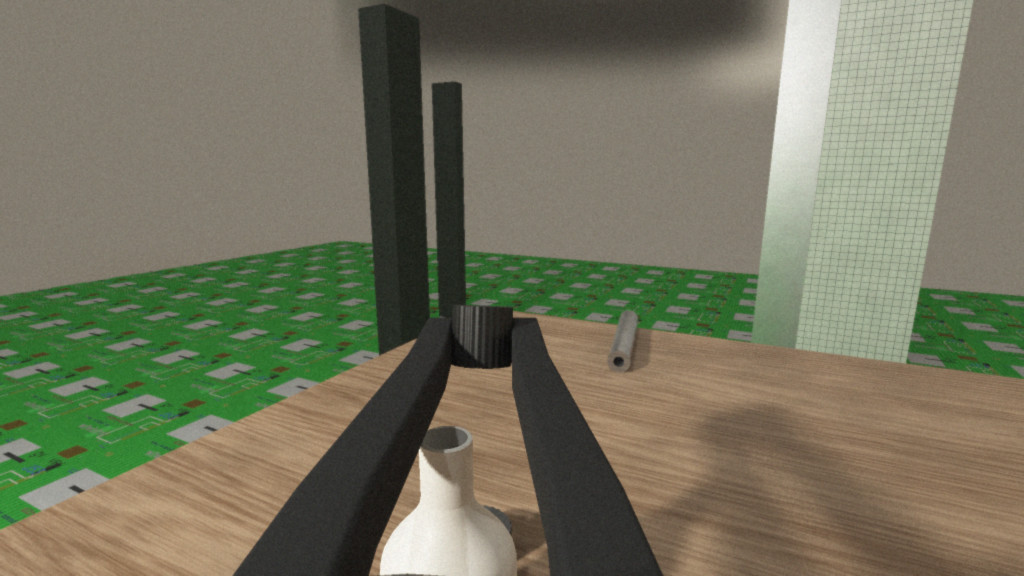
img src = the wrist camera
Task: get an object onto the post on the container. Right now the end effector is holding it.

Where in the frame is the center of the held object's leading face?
(481, 364)
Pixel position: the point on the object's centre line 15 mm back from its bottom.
(482, 318)
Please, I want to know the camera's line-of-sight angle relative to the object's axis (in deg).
82 deg
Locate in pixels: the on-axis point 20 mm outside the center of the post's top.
(443, 368)
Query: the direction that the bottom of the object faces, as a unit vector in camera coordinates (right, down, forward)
[-0.03, 1.00, 0.00]
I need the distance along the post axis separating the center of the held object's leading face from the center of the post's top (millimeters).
8.9 mm
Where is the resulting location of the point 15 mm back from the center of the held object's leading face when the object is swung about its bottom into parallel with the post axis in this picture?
(480, 320)
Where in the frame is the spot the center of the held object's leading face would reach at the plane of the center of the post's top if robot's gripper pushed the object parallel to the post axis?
(481, 390)
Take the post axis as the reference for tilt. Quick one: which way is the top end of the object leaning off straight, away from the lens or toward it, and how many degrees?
Away from the lens, 13°
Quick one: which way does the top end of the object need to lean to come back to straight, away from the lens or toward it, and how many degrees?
Toward the lens, 13°
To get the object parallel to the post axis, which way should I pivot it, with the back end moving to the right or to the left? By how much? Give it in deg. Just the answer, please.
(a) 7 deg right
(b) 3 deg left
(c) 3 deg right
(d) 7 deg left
b
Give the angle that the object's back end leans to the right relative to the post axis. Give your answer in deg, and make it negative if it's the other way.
3
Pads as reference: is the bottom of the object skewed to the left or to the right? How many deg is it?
Left, 2 deg
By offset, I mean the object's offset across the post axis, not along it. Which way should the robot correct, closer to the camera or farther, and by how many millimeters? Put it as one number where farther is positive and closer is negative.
-31.1 mm
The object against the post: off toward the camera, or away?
away
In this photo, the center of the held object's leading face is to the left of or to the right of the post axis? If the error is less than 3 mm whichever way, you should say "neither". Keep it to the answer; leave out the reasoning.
Right
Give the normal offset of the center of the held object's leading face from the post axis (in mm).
32.9 mm
